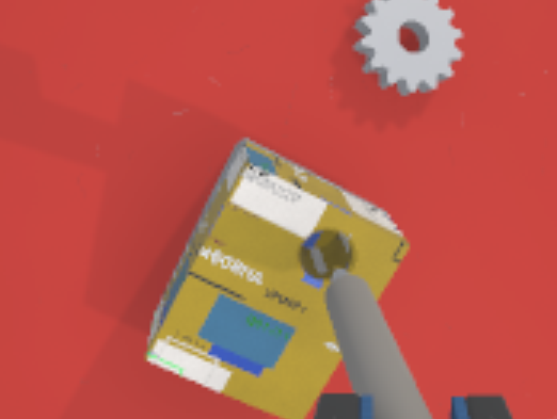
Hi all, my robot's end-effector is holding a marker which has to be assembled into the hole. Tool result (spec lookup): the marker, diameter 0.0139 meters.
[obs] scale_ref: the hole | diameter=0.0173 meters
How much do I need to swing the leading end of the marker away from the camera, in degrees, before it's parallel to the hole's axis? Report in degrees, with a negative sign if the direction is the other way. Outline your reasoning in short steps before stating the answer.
Leading end at x=336, y=267
50 mm back along its center line: x=363, y=336
If it were straight, that would be at x=364, y=335
The difference has a component of 0.7 px away from the camera
At about 3.37 px/mm, that's 0.7 / 3.37 = 0.2 mm
Its back end leans asin(0.2 / 50) = 0° that way
So: 0
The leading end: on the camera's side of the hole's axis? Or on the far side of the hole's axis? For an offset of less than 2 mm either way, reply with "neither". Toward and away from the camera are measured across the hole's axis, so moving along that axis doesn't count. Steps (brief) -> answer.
Leading end at x=336, y=267, hole at x=326, y=257
Gap along the axis ≈ 0.2 mm
Pushed straight in, it lands at x=336, y=267
Its miss has a component of 13.3 px away from the camera
Scale that way ≈ 2.87 px/mm
Offset = 13.3 / 2.87 = 4.6 mm
So: Far side
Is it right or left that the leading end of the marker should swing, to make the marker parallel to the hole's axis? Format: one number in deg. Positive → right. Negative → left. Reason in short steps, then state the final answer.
Leading end at x=336, y=267
50 mm back along its center line: x=363, y=336
If it were straight, that would be at x=364, y=335
The difference has a component of 0.9 px left
At about 3.84 px/mm, that's 0.9 / 3.84 = 0.2 mm
Its back end leans asin(0.2 / 50) = 0° that way
So: 0
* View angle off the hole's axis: 21 degrees
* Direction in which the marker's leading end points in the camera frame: [-0.17, -0.28, 0.94]
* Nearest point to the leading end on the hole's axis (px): x=326, y=257
